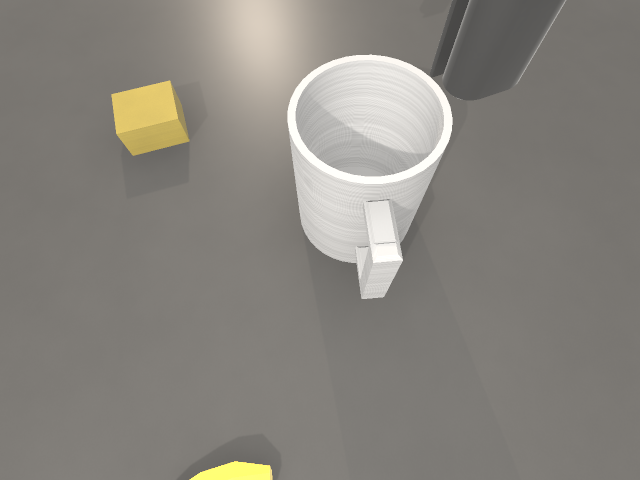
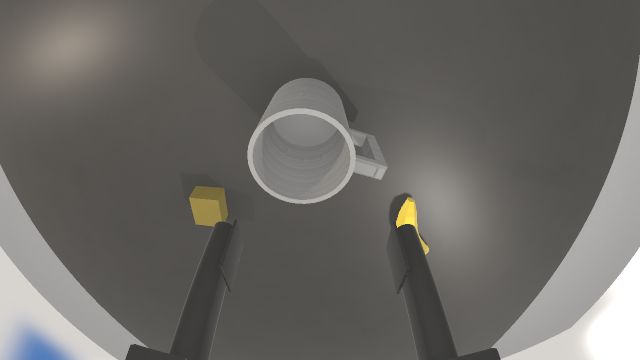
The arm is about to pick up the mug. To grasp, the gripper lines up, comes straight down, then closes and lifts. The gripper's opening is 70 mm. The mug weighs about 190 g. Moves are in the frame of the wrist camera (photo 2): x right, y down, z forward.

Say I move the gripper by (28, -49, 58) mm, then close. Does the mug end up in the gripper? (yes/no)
yes

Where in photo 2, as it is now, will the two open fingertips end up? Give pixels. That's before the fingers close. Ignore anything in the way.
(305, 144) and (407, 147)
